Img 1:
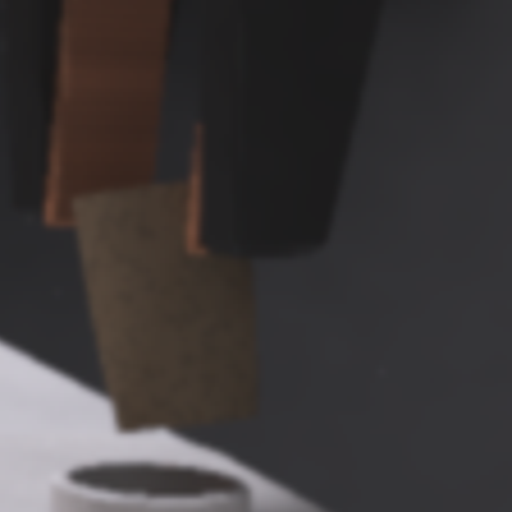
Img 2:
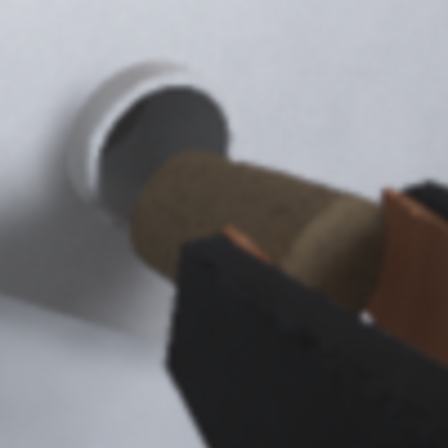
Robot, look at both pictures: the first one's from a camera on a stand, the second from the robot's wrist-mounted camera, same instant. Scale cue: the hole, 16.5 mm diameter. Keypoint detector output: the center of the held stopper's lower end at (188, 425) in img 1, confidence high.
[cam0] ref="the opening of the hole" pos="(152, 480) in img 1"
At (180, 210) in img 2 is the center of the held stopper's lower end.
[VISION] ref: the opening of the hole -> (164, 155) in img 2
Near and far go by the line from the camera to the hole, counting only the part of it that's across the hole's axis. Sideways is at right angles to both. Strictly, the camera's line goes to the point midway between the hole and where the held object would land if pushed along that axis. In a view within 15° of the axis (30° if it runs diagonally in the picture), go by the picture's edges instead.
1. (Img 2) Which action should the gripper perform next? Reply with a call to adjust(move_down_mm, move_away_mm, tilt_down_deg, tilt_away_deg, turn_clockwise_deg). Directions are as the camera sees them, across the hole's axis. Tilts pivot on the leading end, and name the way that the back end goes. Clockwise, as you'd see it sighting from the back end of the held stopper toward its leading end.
adjust(-3.5, -3.1, 9, -11, 0)
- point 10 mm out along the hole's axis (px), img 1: (158, 376)
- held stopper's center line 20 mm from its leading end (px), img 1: (162, 217)
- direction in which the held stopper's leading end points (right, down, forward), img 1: [0.12, 0.99, 0.01]
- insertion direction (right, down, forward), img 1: [-0.08, 0.98, 0.16]
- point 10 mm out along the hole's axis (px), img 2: (205, 186)
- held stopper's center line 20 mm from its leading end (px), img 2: (311, 271)
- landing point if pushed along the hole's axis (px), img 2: (161, 194)
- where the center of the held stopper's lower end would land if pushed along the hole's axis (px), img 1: (185, 475)
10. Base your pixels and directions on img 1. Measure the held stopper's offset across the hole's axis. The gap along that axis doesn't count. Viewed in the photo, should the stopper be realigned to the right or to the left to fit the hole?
Left
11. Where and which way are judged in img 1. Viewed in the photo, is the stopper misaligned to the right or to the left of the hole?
Right
